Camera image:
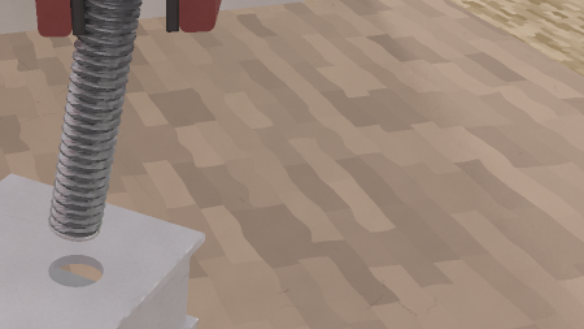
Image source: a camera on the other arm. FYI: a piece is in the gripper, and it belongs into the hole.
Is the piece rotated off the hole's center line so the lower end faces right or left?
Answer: left
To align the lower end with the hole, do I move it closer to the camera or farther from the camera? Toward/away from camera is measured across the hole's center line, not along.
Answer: farther
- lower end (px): (74, 227)
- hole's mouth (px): (75, 270)
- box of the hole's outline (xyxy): [48, 254, 103, 287]
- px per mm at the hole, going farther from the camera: 2.5
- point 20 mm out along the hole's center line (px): (74, 196)
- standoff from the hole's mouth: 13.8 mm
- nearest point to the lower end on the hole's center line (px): (75, 220)
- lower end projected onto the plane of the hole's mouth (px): (75, 277)
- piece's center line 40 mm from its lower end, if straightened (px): (71, 57)
